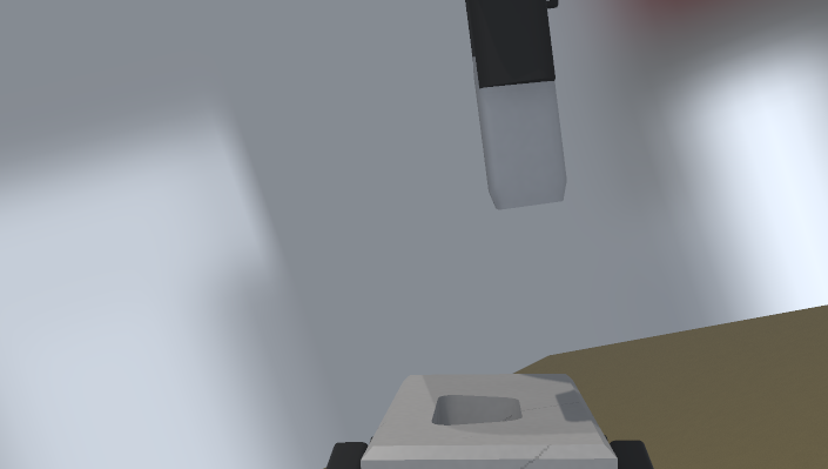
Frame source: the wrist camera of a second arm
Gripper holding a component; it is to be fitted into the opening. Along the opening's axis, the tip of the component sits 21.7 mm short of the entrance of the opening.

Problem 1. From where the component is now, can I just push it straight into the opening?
Not yet. Swing the component's tail end 7 degrees right, pivoting on its leading end. Shift the component 5 mm left and 5 mm away from the camera. Then slide it straight in.
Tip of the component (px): (528, 205)
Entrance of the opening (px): (477, 408)
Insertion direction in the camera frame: [0.01, 1.00, 0.06]
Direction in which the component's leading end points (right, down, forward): [0.13, 0.99, 0.09]
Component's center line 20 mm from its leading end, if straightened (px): (526, 3)
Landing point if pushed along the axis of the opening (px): (530, 418)
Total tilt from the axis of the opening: 7 degrees
